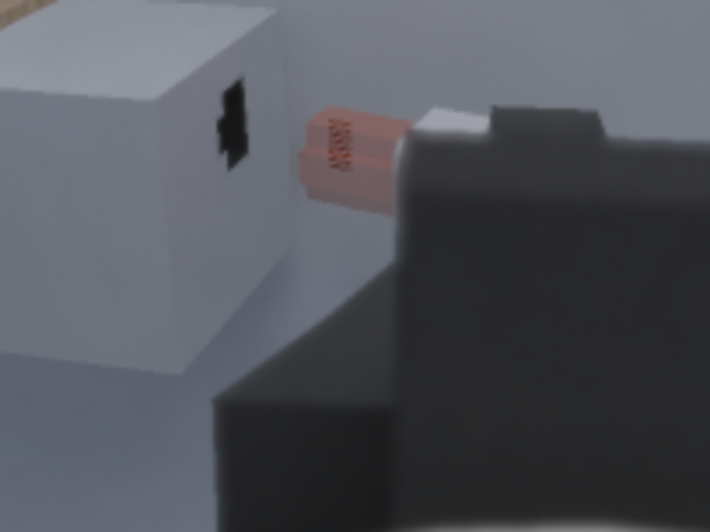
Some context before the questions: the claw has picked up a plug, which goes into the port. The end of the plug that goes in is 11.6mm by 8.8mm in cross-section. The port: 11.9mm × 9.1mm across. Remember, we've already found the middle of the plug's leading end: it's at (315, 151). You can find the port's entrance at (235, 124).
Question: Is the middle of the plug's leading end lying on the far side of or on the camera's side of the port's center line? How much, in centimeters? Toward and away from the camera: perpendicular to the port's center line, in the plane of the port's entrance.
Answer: 0.15 cm to the far side
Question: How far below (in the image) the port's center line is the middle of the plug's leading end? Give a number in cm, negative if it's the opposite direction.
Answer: 0.29
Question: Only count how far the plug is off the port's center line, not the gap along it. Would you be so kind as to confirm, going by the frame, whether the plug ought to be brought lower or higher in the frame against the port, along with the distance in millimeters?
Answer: Higher, 2.9 mm
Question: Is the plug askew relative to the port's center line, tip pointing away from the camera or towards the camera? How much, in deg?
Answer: 3° away
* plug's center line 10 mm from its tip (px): (380, 164)
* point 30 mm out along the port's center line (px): (436, 140)
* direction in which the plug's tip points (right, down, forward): [-0.94, -0.14, 0.31]
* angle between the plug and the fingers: 71°
